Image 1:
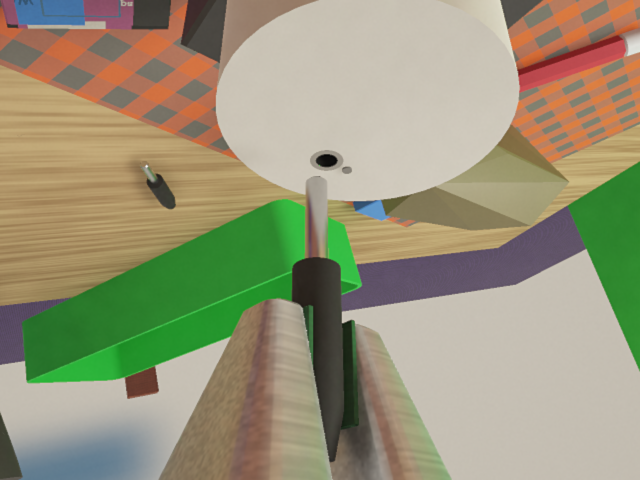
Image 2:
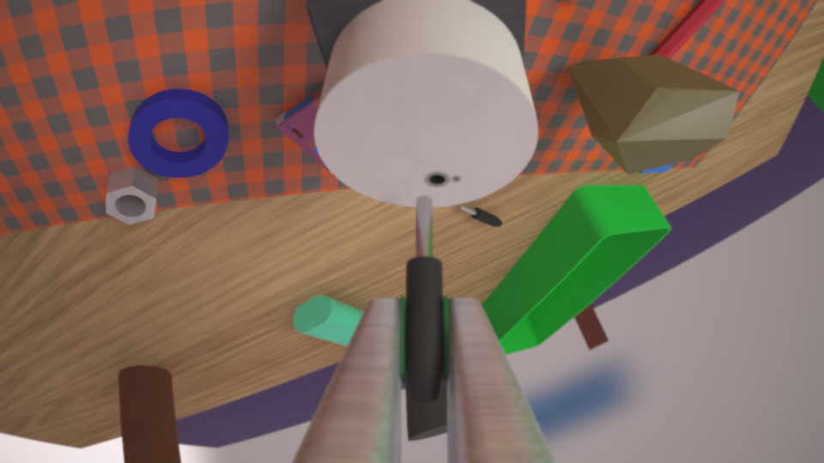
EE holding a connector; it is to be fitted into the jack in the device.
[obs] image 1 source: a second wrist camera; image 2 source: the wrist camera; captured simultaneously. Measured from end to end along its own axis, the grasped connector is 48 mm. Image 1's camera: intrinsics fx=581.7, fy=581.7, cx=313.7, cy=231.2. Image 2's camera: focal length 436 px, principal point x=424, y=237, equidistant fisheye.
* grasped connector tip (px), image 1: x=316, y=180
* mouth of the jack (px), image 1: x=326, y=160
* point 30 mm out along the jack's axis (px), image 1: x=328, y=305
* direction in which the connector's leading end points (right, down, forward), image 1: [0.00, -0.86, 0.51]
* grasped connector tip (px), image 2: x=424, y=198
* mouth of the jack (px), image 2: x=437, y=179
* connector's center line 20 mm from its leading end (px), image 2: x=424, y=272
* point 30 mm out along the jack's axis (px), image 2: x=439, y=288
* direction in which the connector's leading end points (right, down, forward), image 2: [0.00, -0.86, 0.51]
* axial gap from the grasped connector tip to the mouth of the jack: 6.6 mm
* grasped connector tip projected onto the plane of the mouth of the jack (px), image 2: x=424, y=177
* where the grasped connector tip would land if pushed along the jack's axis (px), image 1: x=316, y=151
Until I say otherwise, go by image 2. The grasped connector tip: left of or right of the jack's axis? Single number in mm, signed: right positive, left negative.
-3.3
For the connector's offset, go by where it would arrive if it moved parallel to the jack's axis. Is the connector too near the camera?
Yes
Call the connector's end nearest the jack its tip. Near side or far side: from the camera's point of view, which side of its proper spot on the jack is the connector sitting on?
Near side
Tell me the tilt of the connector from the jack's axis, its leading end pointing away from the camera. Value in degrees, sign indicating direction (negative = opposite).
0
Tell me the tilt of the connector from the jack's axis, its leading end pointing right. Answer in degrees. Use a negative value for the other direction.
0
